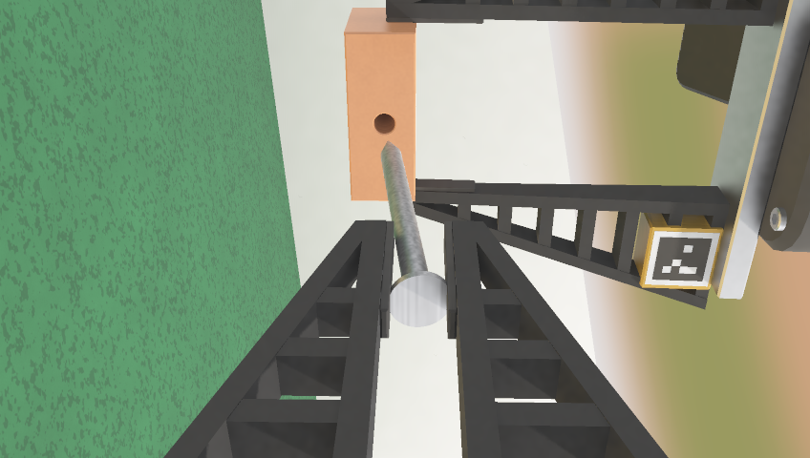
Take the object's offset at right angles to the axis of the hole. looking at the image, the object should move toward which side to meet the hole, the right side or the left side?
the left side
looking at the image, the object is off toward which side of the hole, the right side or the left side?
the right side
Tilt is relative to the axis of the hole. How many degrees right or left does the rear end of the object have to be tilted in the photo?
7° left.
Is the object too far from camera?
No
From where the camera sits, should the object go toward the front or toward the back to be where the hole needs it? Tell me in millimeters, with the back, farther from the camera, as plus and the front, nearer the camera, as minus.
+6.8 mm
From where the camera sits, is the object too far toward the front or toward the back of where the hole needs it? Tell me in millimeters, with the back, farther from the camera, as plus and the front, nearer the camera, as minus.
-6.8 mm
